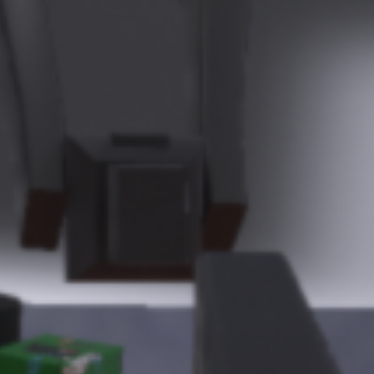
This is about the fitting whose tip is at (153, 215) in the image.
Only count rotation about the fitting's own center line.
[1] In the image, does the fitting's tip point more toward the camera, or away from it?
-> toward
